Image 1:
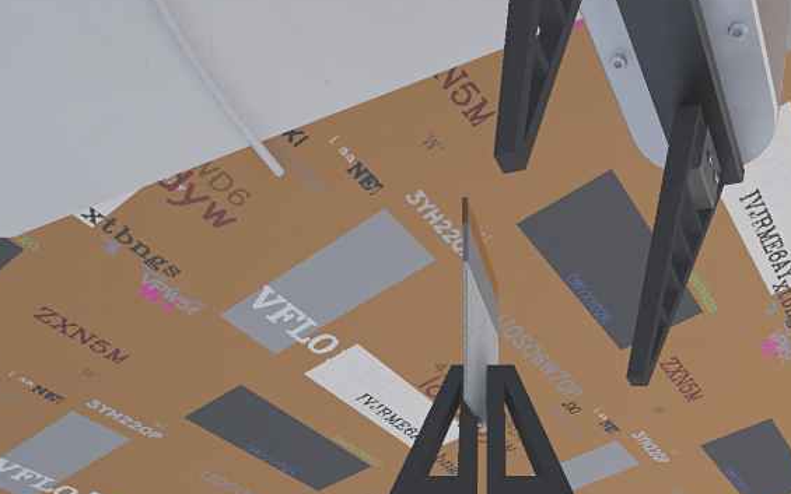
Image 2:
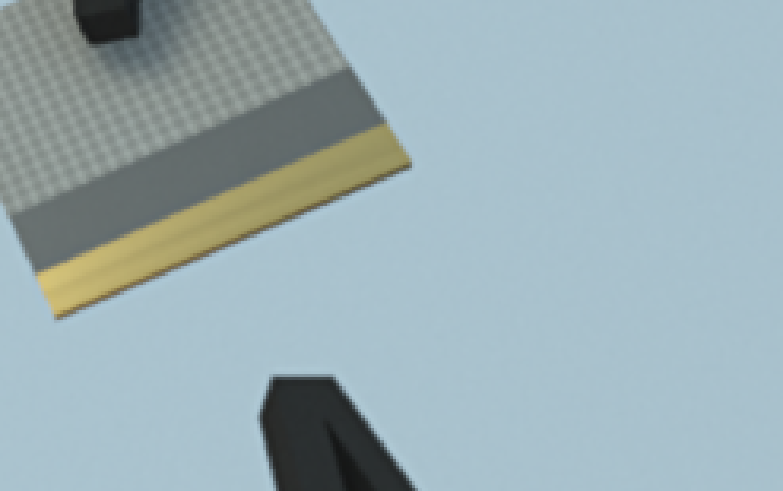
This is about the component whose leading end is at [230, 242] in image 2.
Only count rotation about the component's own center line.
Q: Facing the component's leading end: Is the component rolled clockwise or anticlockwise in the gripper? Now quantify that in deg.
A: 9° clockwise
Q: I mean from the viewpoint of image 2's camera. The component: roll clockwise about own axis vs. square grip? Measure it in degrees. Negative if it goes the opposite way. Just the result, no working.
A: 9
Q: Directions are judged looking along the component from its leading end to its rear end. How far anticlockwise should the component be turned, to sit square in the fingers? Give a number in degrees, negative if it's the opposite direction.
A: 9
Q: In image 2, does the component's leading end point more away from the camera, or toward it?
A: Toward
